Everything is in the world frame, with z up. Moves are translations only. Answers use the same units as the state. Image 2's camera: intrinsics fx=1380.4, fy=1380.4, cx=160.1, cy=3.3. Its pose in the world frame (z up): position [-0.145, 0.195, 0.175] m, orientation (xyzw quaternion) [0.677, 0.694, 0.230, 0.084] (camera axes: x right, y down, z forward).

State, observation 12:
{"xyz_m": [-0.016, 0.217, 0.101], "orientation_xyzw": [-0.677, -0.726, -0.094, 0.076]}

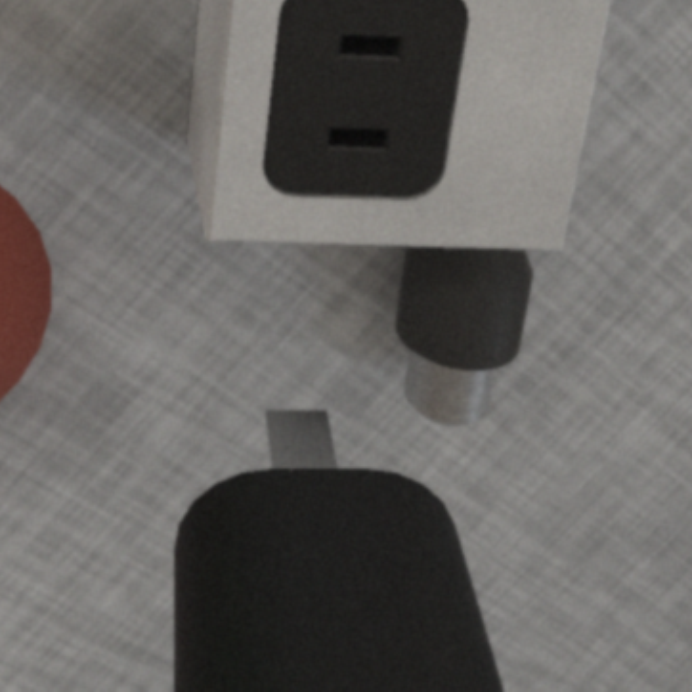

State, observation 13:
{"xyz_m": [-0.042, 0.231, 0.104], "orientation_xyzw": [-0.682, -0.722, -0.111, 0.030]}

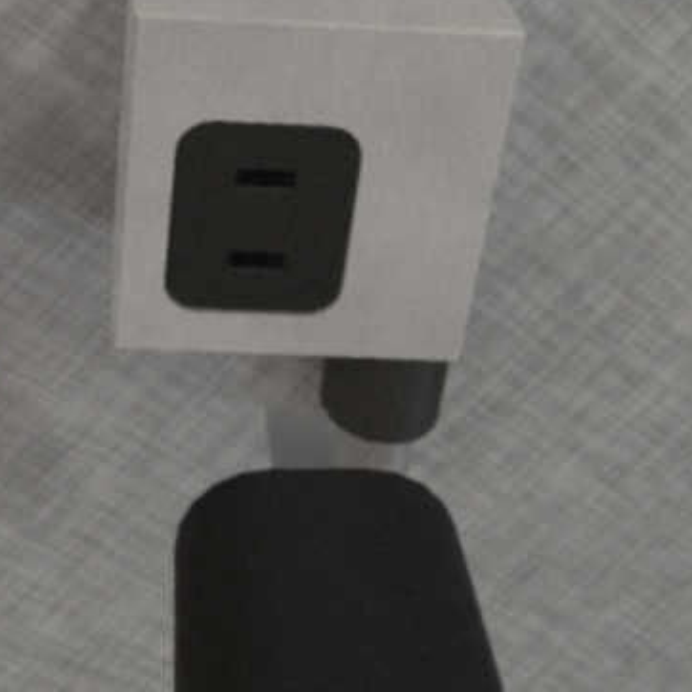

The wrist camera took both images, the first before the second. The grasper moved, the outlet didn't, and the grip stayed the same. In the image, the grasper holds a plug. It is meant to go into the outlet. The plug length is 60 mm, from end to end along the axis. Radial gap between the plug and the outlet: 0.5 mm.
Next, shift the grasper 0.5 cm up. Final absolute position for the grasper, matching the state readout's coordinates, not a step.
[-0.042, 0.231, 0.109]
